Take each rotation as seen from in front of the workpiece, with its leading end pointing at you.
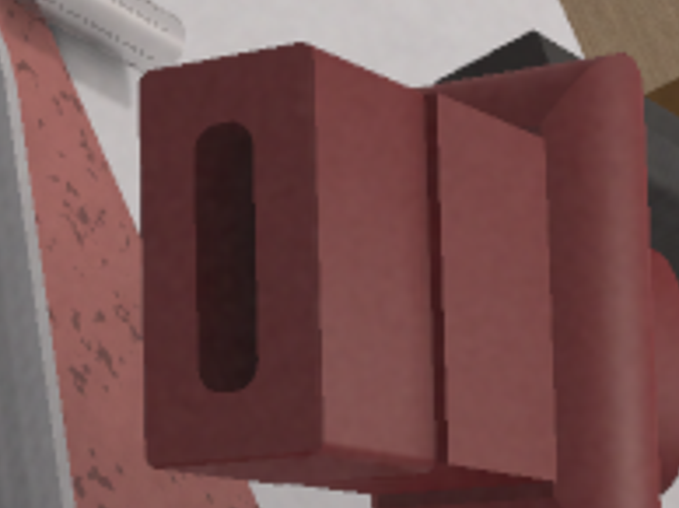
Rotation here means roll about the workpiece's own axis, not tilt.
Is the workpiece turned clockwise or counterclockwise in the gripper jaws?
Clockwise
